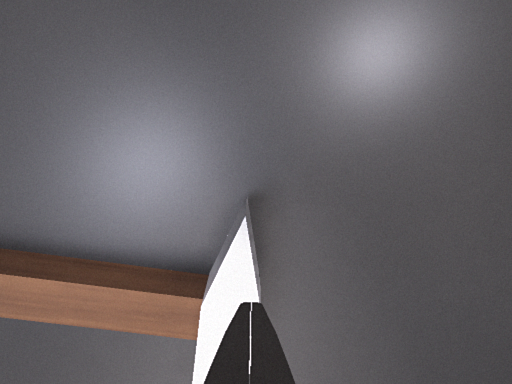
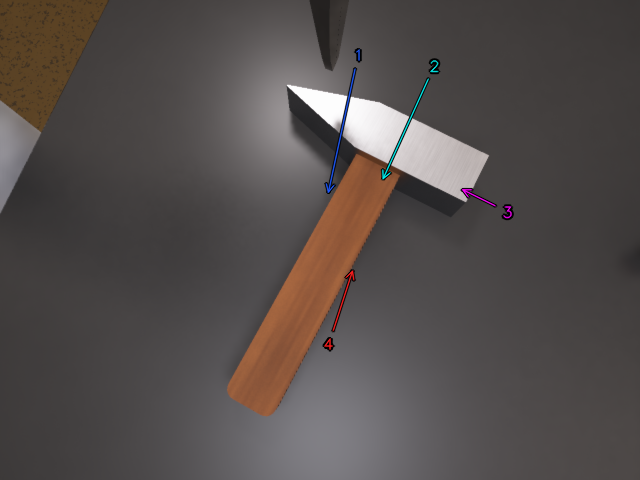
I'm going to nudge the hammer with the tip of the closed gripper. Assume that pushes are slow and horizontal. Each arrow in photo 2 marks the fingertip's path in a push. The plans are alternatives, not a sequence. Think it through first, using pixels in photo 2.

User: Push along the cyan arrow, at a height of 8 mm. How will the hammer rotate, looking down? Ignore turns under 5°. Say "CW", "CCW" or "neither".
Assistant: Center of mass: (388, 160)
Path: (428, 78) to (383, 178)
Looking along the push, its line passes 1 mm left of the center of mass.
That leaves almost no lever to turn it.
Answer: neither

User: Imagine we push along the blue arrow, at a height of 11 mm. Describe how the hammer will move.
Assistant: Center of mass: (388, 160)
Path: (355, 68) to (328, 192)
Looking along the push, its line passes 32 mm right of the center of mass.
Pushing on the right turns it counterclockwise.
Answer: It slides, and turns counterclockwise by about 50° (seen from above).
